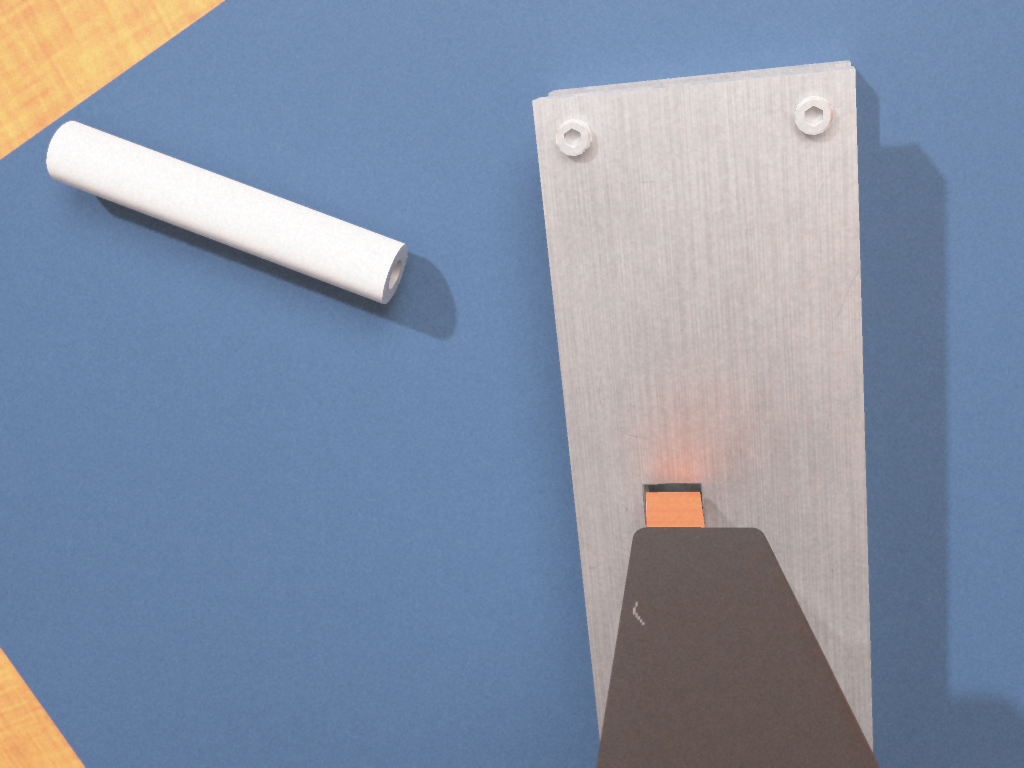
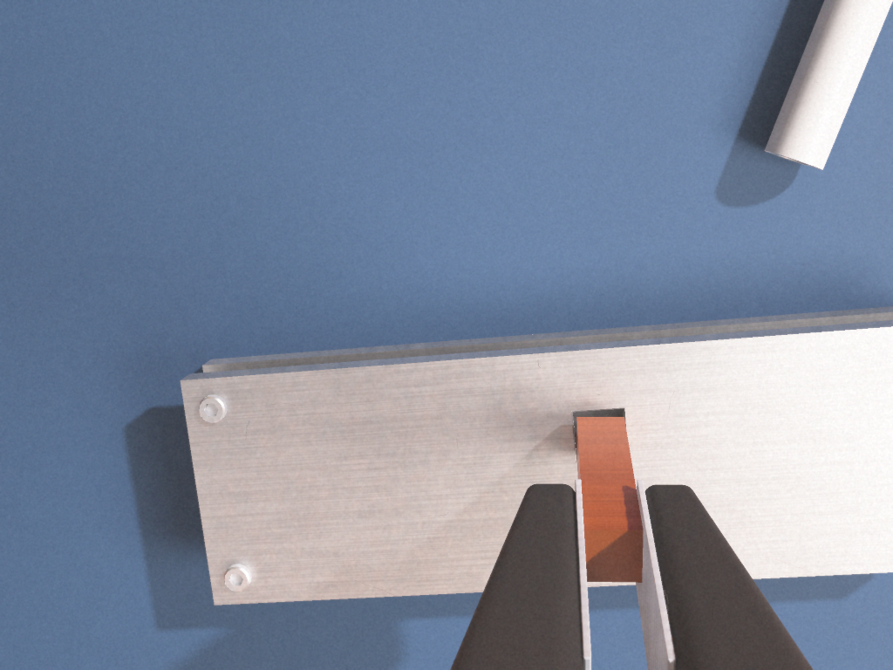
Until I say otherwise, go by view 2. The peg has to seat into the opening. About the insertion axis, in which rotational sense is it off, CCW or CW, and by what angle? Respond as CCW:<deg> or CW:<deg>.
CW:4
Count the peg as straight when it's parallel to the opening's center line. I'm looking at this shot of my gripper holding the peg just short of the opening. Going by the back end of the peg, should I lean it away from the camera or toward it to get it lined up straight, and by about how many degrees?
Toward the camera, 7°
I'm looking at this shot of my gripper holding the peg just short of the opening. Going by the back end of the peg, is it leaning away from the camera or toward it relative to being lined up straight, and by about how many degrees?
Away from the camera, 7°
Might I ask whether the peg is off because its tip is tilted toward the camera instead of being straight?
Yes
